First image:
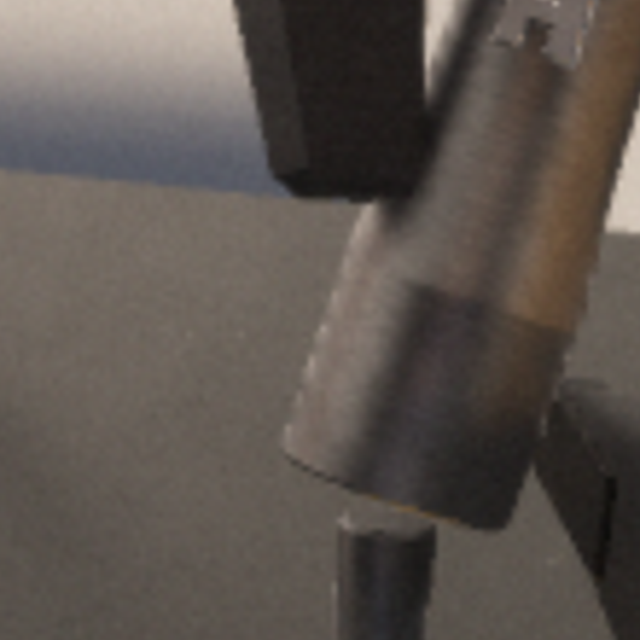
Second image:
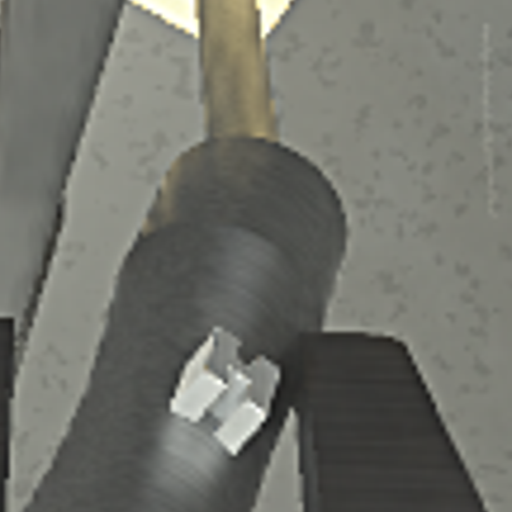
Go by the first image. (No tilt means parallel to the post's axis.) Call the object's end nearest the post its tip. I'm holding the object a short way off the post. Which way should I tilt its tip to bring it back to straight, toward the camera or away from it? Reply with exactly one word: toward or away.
away

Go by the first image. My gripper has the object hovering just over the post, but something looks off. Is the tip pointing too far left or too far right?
Too far left.

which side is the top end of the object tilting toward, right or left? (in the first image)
right
